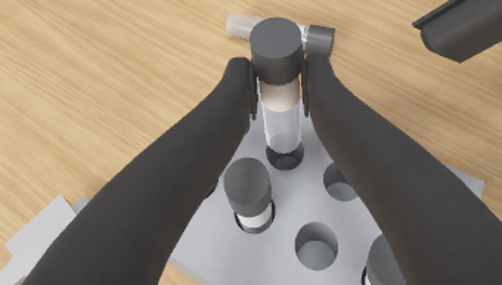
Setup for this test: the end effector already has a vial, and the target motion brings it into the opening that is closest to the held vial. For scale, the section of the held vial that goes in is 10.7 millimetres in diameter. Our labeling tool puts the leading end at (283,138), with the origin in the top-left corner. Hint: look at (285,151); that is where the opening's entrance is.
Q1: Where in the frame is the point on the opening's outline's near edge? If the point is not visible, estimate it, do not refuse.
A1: (287,170)
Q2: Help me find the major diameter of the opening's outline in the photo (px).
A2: 38
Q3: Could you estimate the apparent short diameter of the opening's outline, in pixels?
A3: 38
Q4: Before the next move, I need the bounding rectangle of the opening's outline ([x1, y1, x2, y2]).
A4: [266, 132, 304, 170]
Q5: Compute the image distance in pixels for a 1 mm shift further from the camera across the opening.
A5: 2.9
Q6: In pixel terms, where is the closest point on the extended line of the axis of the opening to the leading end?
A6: (282,125)
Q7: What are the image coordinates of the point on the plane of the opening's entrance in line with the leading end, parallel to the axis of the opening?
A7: (286,162)
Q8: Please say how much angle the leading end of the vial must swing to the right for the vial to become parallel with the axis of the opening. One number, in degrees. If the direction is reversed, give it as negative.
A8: +1
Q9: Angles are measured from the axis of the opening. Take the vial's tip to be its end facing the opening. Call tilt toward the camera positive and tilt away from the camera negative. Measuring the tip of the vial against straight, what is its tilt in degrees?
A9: +5°
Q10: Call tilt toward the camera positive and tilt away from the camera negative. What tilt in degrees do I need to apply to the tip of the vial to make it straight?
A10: -5°
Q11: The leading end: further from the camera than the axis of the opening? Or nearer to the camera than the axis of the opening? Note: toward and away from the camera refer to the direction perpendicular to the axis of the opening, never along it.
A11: Nearer
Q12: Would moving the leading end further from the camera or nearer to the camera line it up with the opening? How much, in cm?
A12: 0.39 cm further
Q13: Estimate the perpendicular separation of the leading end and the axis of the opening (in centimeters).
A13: 0.39
